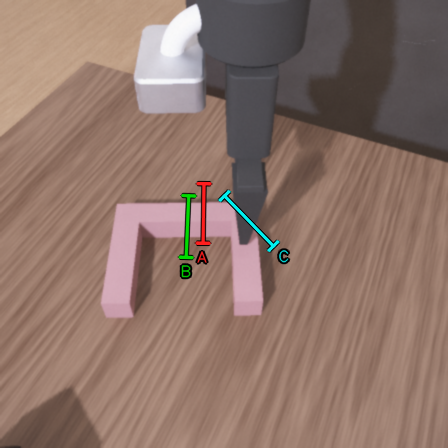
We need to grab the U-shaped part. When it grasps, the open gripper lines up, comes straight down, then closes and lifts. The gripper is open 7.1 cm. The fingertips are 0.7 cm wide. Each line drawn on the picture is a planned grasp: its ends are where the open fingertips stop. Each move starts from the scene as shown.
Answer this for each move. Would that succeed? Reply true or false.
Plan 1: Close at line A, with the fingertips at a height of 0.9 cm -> true
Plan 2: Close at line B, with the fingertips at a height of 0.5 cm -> true
